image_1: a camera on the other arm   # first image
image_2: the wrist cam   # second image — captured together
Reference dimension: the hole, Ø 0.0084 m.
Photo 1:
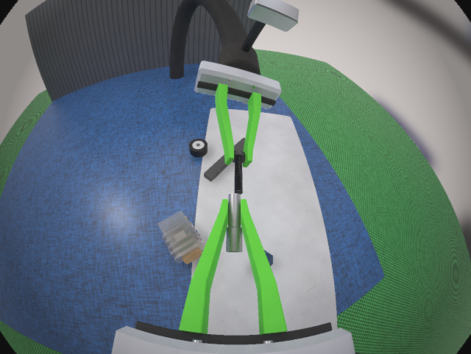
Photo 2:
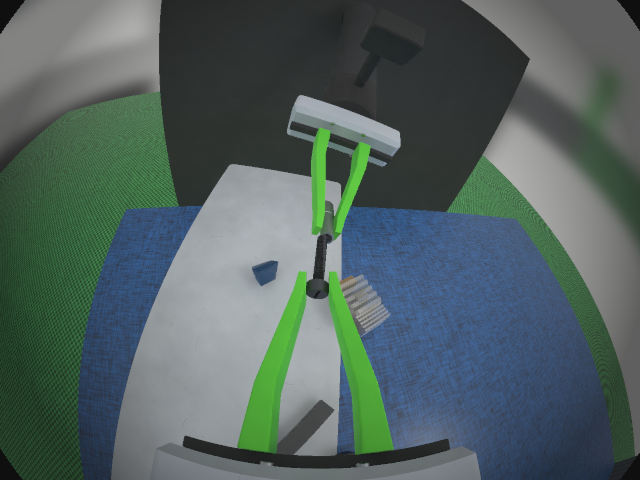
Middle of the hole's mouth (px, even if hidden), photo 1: (234, 195)
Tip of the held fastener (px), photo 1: (238, 192)
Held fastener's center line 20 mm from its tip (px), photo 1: (238, 175)
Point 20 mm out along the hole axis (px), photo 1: (234, 175)
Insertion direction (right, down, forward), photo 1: [0.00, 0.92, -0.40]
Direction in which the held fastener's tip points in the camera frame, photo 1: [0.00, 0.81, -0.59]
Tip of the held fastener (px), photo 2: (322, 238)
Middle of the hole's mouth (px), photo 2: (326, 238)
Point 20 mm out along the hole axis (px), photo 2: (327, 254)
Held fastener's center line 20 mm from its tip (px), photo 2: (320, 258)
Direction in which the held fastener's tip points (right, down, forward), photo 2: [0.08, -0.75, 0.66]
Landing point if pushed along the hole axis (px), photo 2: (322, 236)
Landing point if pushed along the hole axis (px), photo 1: (238, 194)
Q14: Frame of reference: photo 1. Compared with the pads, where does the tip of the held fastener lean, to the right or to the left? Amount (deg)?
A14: 4° left
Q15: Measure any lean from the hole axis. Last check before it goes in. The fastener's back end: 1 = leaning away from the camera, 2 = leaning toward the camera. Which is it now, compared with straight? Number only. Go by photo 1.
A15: 1
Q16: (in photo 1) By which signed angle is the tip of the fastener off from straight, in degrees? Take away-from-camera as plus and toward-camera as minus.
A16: -13°
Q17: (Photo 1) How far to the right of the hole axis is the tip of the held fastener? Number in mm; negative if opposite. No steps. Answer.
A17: 3.8
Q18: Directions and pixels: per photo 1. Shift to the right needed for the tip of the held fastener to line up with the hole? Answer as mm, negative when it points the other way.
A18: -3.8
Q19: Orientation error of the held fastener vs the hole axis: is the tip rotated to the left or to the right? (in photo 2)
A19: Right
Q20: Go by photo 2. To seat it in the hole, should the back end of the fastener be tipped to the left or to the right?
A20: right
